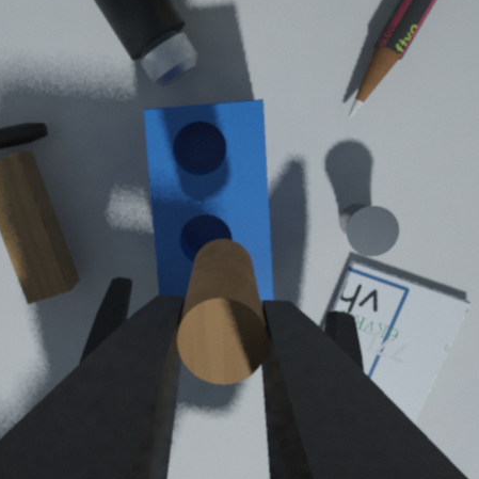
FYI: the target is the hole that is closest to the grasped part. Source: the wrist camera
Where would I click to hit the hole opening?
(205, 240)
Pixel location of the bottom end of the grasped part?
(223, 267)
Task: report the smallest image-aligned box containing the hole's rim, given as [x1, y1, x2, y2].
[179, 214, 232, 265]
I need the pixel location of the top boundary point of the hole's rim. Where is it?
(206, 214)
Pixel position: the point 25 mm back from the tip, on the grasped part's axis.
(222, 293)
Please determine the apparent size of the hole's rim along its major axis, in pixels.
53
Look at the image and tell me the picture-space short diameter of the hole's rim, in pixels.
51
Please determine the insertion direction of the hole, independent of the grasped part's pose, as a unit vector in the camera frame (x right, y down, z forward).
[0.08, -0.16, 0.98]
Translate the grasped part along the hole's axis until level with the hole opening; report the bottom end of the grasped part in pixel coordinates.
(221, 249)
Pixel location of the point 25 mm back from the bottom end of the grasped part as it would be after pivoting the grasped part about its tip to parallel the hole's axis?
(225, 293)
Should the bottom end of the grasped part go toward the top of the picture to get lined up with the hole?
yes
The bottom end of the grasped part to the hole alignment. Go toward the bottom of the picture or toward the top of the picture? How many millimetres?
3.0 mm up
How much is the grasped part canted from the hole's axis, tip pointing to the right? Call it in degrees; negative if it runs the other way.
1
